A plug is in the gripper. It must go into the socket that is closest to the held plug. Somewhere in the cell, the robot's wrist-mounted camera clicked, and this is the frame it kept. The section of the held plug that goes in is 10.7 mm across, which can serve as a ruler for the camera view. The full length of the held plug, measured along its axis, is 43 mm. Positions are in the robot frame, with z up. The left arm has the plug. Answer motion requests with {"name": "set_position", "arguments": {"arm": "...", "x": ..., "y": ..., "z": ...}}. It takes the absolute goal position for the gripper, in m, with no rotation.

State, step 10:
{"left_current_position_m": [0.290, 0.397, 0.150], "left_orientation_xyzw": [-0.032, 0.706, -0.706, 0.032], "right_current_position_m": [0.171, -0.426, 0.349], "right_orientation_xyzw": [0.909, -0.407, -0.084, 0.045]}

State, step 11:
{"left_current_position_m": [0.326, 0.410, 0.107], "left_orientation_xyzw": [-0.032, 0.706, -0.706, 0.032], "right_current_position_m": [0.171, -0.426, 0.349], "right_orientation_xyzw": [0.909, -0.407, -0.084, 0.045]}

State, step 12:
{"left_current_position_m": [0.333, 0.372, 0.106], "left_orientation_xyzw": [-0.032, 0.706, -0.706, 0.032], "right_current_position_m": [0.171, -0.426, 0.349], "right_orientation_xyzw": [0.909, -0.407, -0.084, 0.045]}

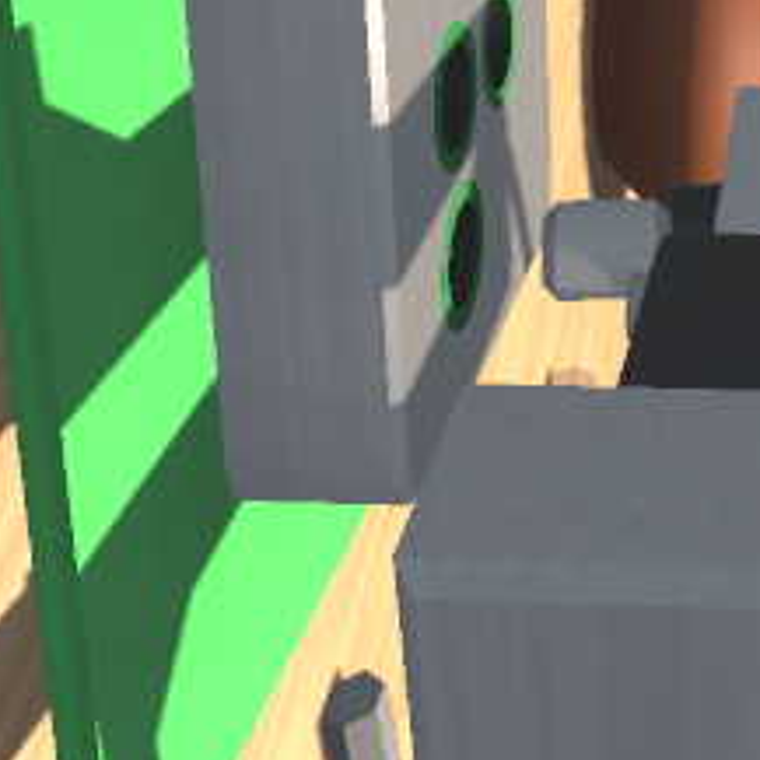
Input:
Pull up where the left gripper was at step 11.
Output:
[0.326, 0.410, 0.107]

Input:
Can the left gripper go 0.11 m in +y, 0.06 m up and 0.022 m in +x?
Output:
{"name": "set_position", "arguments": {"arm": "left", "x": 0.355, "y": 0.482, "z": 0.166}}
